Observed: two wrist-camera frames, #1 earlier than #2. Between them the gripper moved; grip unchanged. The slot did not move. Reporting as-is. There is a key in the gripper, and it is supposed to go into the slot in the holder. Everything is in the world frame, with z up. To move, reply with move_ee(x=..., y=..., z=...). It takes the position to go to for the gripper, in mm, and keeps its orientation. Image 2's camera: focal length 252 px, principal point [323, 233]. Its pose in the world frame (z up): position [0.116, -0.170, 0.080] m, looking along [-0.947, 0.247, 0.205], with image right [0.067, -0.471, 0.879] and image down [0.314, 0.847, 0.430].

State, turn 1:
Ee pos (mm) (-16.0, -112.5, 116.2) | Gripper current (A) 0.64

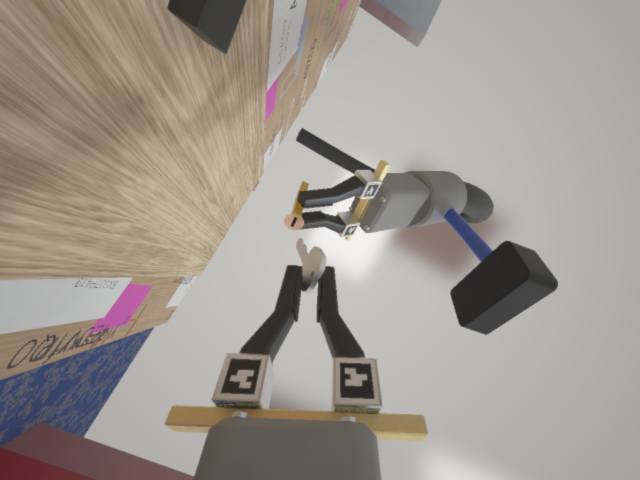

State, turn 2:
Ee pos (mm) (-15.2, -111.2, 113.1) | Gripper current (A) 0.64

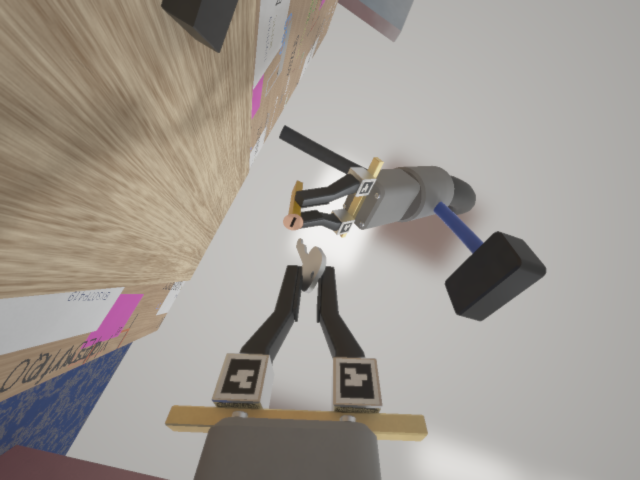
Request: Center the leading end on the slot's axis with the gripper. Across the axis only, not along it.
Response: move_ee(x=-12.0, y=-118.5, z=104.3)
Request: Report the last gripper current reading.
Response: 0.64 A
